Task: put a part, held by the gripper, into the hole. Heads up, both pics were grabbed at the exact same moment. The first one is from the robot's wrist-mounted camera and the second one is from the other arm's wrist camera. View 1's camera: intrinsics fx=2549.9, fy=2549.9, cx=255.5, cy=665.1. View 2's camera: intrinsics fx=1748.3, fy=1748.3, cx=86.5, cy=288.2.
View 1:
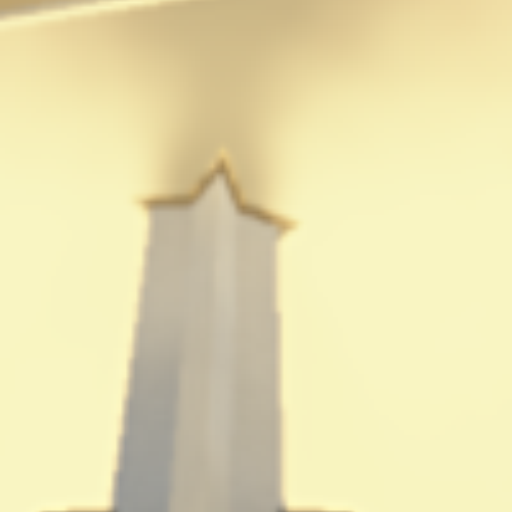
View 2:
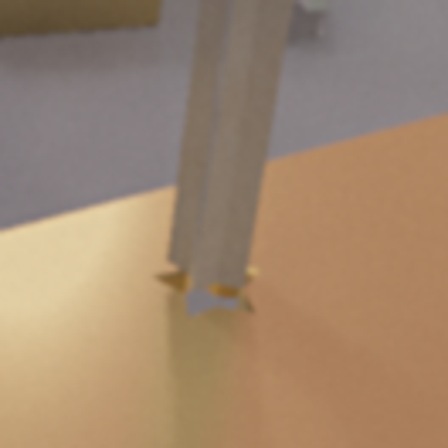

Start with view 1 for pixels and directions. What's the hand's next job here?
It's lined up and straight, so push it straight in.

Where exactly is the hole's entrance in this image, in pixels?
(211, 237)

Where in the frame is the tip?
(211, 238)

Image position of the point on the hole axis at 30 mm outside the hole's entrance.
(202, 387)

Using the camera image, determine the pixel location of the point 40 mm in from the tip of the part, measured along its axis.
(198, 460)

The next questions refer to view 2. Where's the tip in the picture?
(210, 267)

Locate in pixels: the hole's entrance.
(210, 284)

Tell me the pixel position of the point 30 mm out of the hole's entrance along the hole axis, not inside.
(248, 24)

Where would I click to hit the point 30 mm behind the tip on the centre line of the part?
(250, 5)

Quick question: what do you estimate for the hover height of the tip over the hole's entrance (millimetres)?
1.8 mm

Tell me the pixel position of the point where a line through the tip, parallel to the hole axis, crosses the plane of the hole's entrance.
(208, 281)

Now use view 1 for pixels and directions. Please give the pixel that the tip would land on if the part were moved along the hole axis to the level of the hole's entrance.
(211, 230)
